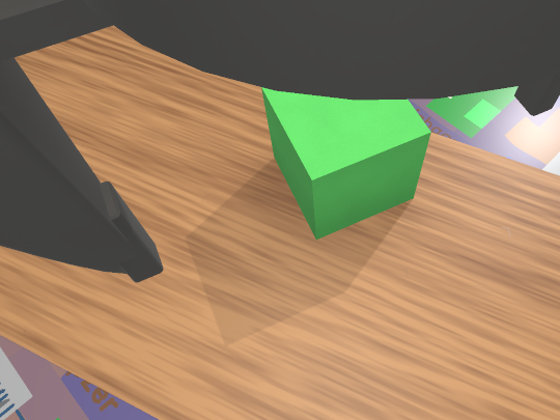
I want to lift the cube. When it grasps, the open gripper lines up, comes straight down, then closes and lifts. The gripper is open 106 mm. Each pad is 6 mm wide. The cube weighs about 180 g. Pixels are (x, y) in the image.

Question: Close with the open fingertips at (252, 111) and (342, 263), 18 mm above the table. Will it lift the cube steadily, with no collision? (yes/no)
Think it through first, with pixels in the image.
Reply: Way in: clear.
The fingers overlap it by 41 mm from their tips.
Width at the pads: 58 mm
Once gripped, the pads press on it head-on.
Weight: about 180 g
Center of mass: (342, 146), 29 mm horizontally from the middle of where it's gripped
The pads can hold that.
Answer: yes
